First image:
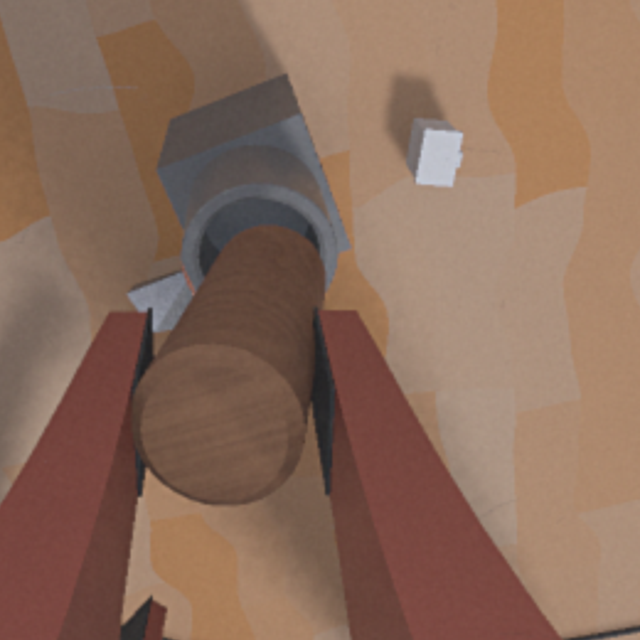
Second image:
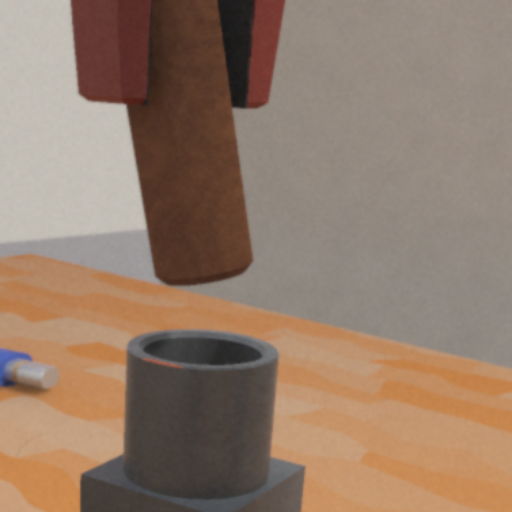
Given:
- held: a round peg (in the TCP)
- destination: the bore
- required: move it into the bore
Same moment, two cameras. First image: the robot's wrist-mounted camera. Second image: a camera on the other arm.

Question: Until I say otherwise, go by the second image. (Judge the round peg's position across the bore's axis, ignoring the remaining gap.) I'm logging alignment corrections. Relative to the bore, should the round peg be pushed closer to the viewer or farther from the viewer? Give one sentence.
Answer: It should be pushed closer to the viewer.

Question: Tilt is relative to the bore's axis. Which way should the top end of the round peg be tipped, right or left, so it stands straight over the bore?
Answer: It should be tipped right.

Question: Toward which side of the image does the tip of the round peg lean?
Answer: Right

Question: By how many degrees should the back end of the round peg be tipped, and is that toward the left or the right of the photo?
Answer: 12°, toward the right.
